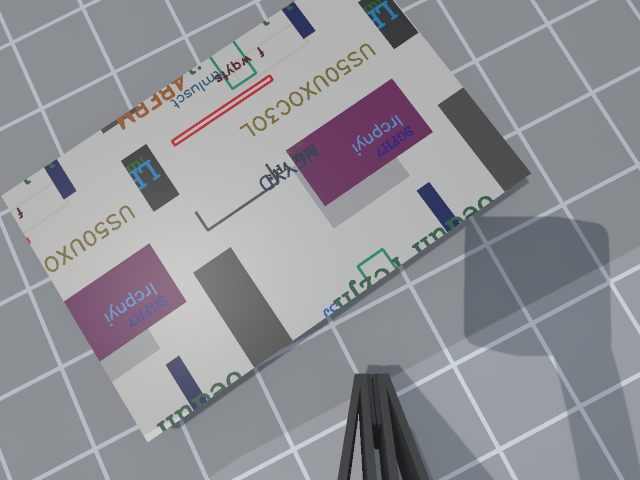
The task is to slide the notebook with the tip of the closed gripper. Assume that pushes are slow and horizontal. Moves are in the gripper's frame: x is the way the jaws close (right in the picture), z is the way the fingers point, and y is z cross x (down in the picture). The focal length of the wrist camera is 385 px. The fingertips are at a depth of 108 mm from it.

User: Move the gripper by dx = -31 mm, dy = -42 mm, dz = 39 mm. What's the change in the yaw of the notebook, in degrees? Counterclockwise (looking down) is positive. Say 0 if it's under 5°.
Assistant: 0

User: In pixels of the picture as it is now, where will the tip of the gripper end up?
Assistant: (261, 189)

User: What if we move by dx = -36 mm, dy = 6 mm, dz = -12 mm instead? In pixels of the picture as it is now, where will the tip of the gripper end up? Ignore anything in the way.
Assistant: (240, 441)
